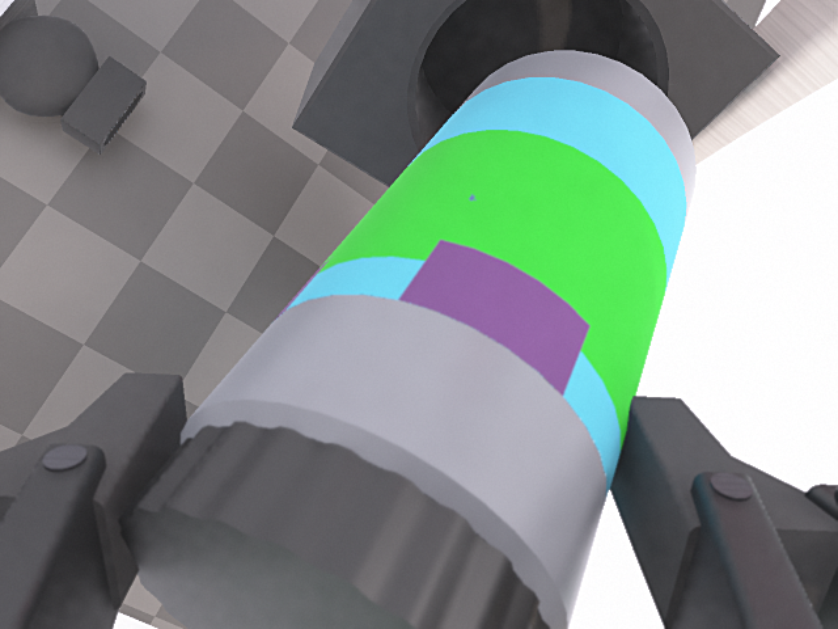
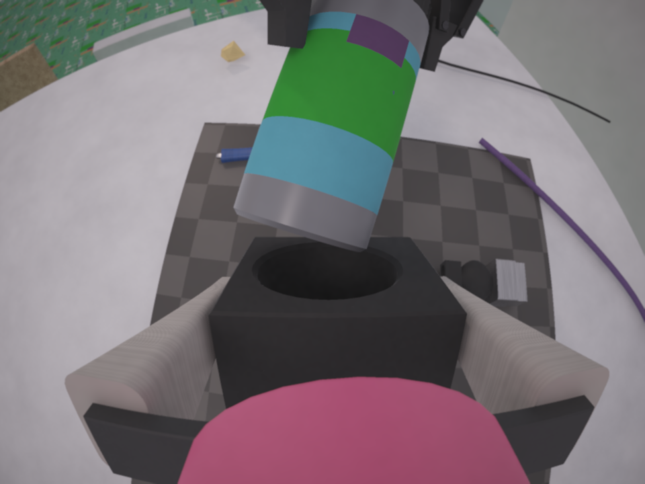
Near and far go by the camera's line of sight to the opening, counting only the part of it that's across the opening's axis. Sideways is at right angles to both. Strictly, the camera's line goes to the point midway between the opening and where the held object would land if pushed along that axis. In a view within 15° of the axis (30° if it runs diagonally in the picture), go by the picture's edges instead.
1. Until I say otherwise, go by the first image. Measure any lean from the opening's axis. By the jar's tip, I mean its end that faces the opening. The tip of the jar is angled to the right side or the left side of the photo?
It is angled to the right side.
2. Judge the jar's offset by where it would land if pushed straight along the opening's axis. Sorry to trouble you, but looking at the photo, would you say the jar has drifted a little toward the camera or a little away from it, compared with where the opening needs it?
away
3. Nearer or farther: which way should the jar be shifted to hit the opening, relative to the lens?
Nearer
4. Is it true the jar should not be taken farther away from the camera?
Yes
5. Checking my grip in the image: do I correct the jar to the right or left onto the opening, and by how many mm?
Left, 3.2 mm
